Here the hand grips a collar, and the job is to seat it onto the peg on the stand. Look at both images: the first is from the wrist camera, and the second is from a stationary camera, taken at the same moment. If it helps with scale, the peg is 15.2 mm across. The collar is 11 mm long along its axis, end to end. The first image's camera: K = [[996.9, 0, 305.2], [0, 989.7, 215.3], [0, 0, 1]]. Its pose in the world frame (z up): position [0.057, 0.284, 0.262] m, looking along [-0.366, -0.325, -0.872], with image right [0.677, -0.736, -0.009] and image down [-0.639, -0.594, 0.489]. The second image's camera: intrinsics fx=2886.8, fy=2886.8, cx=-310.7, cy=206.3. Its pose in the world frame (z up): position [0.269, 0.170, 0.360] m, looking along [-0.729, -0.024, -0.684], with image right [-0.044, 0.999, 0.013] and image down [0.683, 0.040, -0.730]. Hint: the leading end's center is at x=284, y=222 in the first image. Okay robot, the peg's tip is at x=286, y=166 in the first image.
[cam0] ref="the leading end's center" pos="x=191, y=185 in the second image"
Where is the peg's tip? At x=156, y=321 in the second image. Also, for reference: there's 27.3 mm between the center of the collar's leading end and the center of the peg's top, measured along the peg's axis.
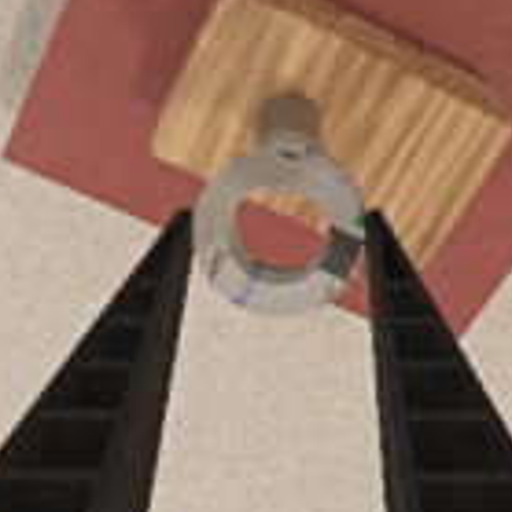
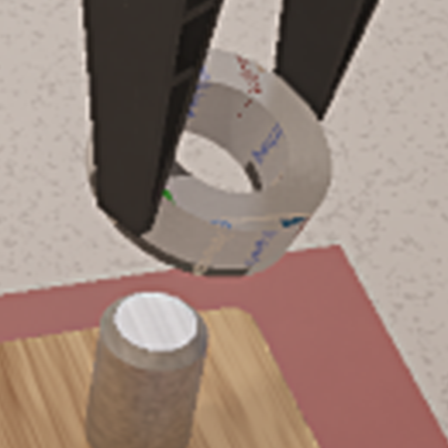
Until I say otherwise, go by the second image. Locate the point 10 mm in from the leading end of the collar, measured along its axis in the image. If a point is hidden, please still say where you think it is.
x=221, y=139

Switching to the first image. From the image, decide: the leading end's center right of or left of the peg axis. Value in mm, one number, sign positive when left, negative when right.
-0.2

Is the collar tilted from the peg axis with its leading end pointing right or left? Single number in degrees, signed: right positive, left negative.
6

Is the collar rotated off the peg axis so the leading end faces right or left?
Right

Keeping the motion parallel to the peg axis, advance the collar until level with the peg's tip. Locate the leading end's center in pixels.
x=288, y=157

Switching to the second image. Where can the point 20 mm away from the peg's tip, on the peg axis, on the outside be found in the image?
x=174, y=216

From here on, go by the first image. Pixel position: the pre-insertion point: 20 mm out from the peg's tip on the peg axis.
x=284, y=212

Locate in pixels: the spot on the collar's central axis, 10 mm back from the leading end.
x=277, y=235

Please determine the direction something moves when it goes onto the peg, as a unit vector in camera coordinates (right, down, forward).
[0.01, -0.49, 0.87]

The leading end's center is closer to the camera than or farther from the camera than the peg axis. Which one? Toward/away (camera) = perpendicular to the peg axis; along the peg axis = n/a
Closer

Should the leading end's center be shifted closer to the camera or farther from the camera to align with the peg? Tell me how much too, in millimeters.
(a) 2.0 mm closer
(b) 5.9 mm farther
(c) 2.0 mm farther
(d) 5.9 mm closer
c

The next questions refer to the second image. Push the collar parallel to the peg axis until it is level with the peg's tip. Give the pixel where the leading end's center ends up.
x=165, y=330

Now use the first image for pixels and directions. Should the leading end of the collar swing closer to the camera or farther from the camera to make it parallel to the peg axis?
Closer

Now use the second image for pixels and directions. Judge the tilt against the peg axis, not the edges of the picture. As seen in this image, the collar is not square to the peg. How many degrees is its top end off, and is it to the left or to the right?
16 degrees, to the right

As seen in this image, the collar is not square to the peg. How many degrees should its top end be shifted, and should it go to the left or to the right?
16 degrees, to the left
